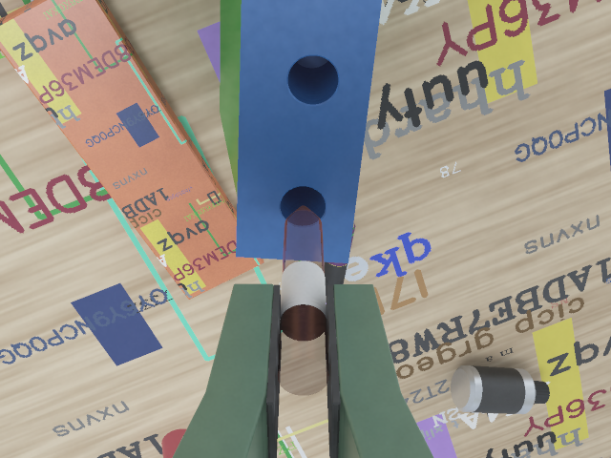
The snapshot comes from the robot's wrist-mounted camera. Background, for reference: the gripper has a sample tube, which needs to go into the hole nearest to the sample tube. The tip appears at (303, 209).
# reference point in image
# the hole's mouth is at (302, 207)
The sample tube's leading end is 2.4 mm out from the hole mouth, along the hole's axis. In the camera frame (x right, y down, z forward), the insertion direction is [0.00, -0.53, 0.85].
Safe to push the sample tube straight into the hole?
Yes. It's lined up and straight, so slide it straight in.
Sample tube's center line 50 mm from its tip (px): (303, 341)
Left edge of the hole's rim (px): (280, 207)
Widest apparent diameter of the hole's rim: 45 px
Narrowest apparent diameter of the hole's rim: 39 px
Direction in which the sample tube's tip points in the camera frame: [0.00, -0.53, 0.85]
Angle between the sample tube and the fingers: 0°
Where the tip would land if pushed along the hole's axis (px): (303, 204)
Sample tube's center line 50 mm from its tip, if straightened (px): (303, 341)
